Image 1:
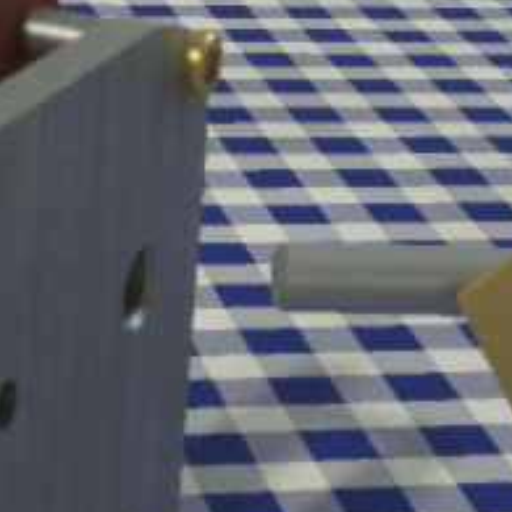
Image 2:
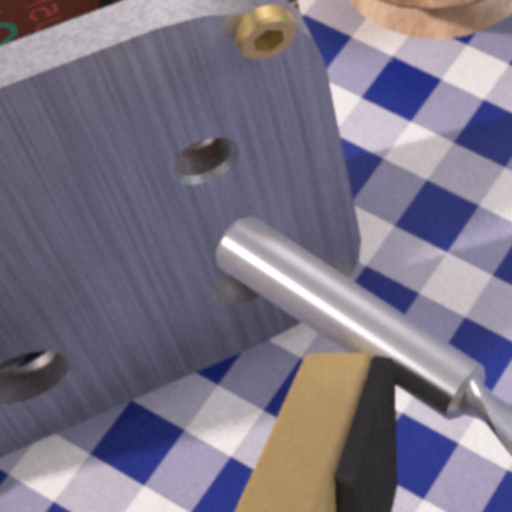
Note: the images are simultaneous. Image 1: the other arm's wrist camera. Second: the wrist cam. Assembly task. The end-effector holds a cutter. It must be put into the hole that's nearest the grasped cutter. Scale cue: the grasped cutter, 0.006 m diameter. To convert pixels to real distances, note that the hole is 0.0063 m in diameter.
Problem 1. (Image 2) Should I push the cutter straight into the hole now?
No. Tilt the cutter's rear end 28 degrees left and 2 degrees to the near side, pivoting on its leading end. Move the cutter 0.7 mm right and 4.1 mm to the far side. Then slide it straight in.
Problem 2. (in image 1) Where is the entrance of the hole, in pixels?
[139, 287]
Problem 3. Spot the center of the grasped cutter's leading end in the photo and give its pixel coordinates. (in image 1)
[275, 276]
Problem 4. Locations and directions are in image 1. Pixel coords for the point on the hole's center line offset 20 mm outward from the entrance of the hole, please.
[354, 334]
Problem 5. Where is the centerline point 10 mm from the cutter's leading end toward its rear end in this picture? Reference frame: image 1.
[389, 279]
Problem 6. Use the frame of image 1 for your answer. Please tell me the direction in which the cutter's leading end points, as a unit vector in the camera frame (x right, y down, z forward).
[-0.99, -0.02, -0.16]
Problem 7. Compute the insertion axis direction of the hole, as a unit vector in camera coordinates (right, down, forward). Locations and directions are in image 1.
[-0.93, -0.21, 0.29]
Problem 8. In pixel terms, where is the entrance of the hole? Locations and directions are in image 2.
[204, 161]
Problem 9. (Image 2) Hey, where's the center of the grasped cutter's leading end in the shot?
[232, 239]
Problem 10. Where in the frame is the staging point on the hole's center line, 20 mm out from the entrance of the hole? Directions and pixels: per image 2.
[274, 312]
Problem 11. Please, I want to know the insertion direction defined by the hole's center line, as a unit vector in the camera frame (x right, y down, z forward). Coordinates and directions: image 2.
[-0.45, -0.76, 0.47]
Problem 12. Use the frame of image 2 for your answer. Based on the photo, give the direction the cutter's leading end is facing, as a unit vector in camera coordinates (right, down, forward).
[-0.82, -0.49, 0.29]
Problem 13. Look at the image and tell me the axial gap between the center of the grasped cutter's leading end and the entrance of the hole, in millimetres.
12.7 mm
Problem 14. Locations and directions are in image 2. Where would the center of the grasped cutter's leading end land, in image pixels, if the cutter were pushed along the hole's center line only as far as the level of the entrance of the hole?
[189, 143]
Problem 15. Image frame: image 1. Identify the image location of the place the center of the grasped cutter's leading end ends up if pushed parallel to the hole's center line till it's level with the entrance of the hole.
[138, 247]
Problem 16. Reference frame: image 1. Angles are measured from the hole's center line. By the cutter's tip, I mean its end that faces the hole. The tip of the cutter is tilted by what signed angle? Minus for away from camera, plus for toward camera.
+27°
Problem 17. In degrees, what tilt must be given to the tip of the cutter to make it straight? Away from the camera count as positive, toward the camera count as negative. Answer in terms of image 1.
+27°
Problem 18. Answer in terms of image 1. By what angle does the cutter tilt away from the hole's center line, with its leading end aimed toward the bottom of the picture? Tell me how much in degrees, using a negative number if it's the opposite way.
10
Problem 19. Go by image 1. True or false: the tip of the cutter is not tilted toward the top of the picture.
True
